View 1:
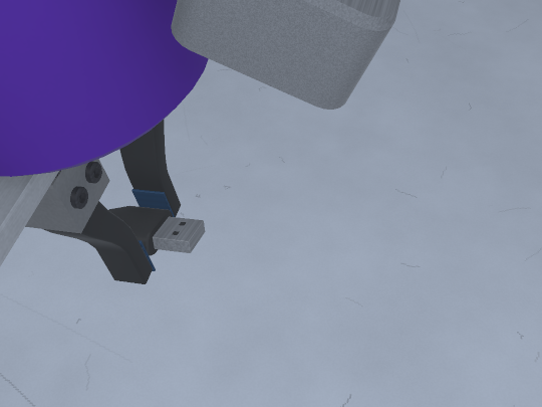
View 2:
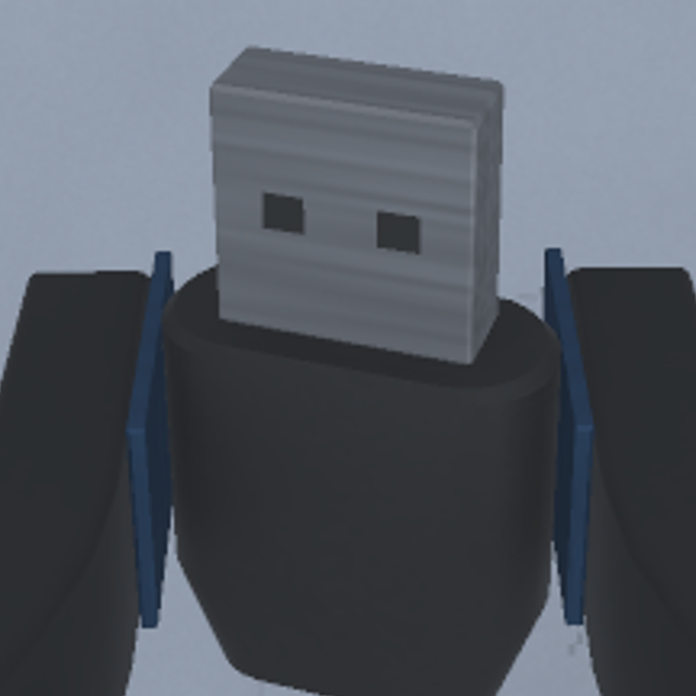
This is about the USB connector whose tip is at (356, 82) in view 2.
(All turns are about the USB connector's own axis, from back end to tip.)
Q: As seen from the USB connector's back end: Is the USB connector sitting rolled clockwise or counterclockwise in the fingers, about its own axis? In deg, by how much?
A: counterclockwise, 19°
